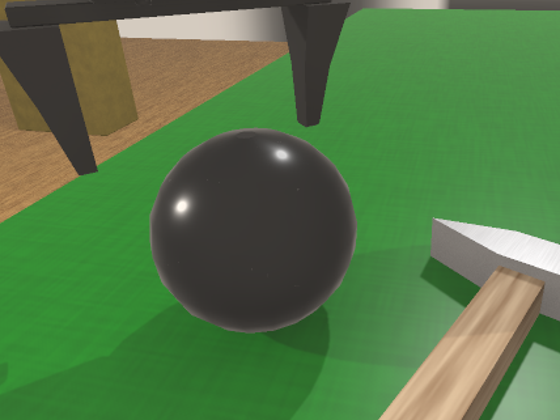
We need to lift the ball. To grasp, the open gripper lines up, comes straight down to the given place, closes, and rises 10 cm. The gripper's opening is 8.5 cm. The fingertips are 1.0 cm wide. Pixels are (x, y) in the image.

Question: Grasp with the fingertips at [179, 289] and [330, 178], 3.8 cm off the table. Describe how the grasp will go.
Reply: It's held firmly, and lifts cleanly.
